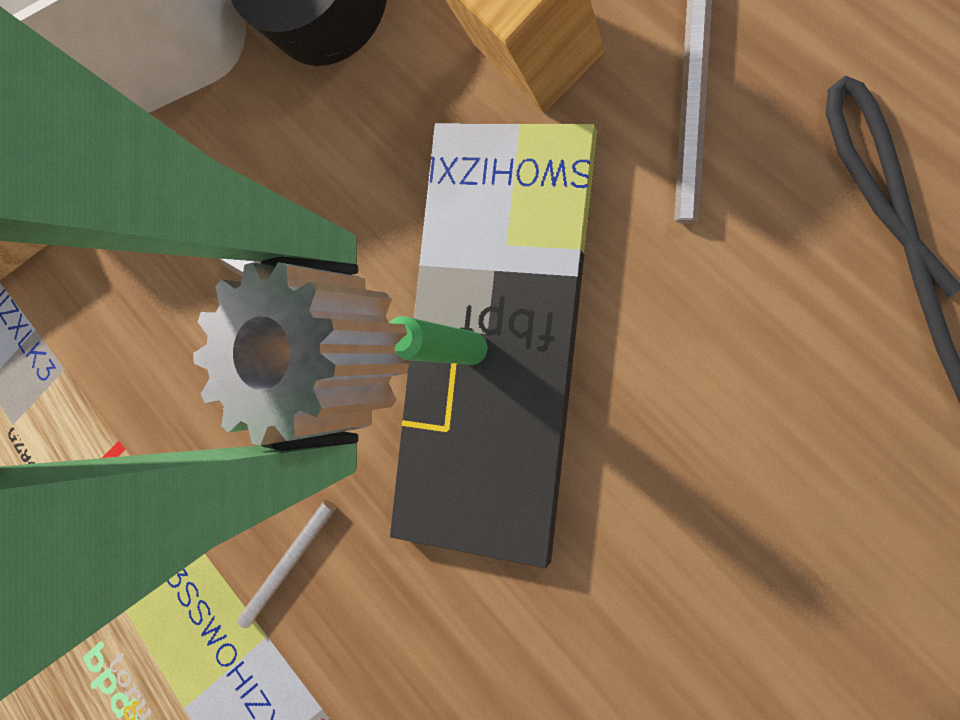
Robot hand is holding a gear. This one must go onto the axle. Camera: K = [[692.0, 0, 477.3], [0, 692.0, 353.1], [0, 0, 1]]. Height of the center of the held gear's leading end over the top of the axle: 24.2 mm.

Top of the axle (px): (399, 337)
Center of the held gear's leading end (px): (341, 353)
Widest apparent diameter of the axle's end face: 28 px
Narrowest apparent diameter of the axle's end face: 25 px
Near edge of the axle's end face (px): (412, 338)
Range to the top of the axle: 14.0 cm
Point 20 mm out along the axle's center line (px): (352, 330)
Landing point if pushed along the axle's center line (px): (399, 357)
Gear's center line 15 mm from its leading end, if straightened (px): (292, 349)

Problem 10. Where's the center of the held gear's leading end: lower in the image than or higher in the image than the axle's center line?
Lower

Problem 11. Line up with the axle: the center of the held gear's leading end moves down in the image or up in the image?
Up

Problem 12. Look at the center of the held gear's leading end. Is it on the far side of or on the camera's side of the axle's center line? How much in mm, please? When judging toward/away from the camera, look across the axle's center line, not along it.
Camera's side, 1 mm

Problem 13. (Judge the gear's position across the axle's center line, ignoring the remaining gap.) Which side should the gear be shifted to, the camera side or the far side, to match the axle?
The far side, 1 mm.

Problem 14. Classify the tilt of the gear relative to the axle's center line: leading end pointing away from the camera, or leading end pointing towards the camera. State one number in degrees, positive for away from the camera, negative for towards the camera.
-8

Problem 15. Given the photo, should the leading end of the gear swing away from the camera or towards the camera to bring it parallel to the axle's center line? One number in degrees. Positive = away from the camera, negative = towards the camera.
+8

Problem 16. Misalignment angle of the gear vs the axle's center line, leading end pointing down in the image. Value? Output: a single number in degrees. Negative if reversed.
-3

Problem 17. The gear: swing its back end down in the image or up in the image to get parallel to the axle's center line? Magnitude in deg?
Up, 3°
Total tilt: 8°
